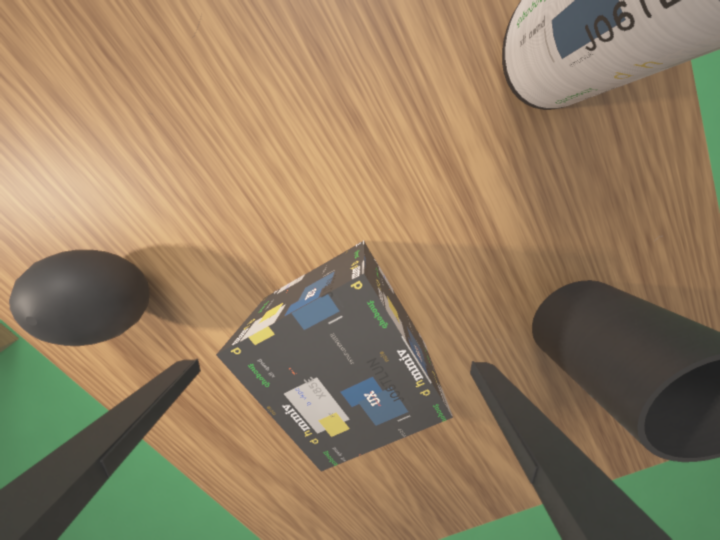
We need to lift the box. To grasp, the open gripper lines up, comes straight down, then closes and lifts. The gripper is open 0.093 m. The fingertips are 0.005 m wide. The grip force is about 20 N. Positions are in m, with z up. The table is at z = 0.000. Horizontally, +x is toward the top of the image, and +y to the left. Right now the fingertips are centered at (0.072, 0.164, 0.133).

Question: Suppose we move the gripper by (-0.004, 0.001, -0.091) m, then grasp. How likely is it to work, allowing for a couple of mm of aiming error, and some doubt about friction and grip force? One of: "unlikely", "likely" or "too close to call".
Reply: unlikely

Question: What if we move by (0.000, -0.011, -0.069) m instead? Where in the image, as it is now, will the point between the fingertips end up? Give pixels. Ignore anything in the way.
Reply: (365, 288)

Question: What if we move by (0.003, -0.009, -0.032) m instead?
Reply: (361, 313)
